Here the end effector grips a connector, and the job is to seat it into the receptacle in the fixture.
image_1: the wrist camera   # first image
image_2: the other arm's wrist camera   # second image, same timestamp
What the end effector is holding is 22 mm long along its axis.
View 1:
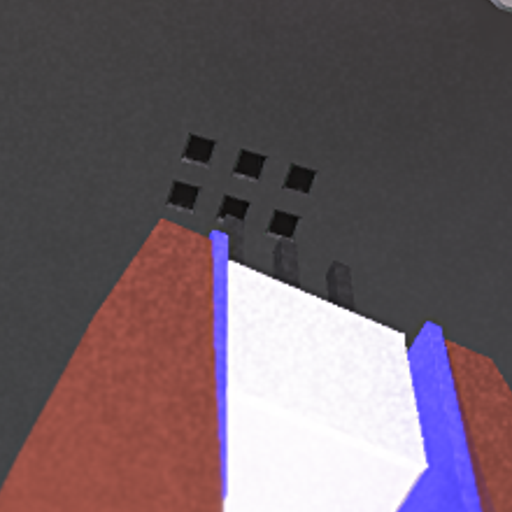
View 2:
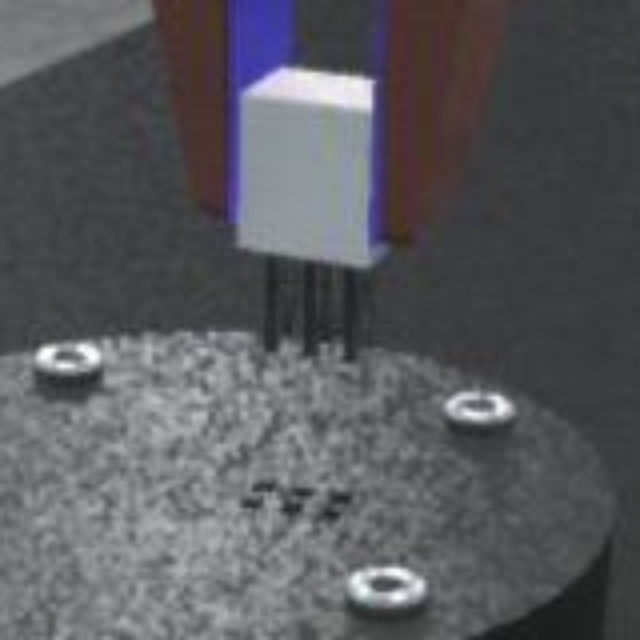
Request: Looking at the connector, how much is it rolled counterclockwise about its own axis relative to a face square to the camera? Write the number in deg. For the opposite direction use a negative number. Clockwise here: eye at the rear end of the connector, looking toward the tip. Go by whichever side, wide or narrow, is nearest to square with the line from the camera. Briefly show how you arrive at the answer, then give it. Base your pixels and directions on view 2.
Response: Across its tip, its midline runs from [275, 341] to [363, 356]
Square to the camera, that would run from [271, 347] to [366, 349]
So it's rolled about 22° clockwise
So: -22
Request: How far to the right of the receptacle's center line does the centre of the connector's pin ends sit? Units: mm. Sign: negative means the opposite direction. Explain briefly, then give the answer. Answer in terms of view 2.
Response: Tip at [318, 348], receptacle at [296, 500]
Gap along the axis ≈ 13.7 mm
Pushed straight in, it lands at [315, 495]
Its miss has a component of 18.1 px right
Scale that way ≈ 11.46 px/mm
Offset = 18.1 / 11.46 = 1.6 mm
So: 1.6
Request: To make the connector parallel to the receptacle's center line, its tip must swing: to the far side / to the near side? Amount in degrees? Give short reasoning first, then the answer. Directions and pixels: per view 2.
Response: Tip at [318, 348]
20 mm back along its center line: [324, 117]
If it were straight, that would be at [324, 117]
The difference has a component of 0.0 px to the near side
At about 3.66 px/mm, that's 0.0 / 3.66 = 0.0 mm
Its rear end leans asin(0.0 / 20) = 0° that way
So: 0°
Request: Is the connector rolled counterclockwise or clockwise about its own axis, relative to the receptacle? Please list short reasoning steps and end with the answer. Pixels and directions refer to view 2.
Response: Across its tip, its midline runs from [275, 341] to [363, 356]
Matched to the receptacle, that would run from [273, 343] to [365, 353]
So it's rolled about 8° clockwise
So: Clockwise
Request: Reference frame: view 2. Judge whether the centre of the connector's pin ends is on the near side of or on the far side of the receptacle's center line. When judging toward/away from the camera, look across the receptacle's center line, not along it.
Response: Far side
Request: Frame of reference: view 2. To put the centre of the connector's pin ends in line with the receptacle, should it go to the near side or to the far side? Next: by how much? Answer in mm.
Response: 1.1 mm to the near side
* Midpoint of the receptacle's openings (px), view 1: [242, 189]
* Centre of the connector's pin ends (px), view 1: [271, 271]
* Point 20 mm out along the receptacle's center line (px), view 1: [244, 340]
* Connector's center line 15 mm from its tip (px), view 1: [277, 407]
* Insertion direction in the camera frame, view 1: [-0.05, -0.49, 0.87]
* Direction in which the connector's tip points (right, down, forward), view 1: [-0.05, -0.49, 0.87]
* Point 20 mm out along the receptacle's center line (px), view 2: [301, 282]
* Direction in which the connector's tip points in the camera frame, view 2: [-0.01, 0.87, 0.49]
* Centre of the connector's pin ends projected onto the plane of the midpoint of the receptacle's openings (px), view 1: [267, 174]
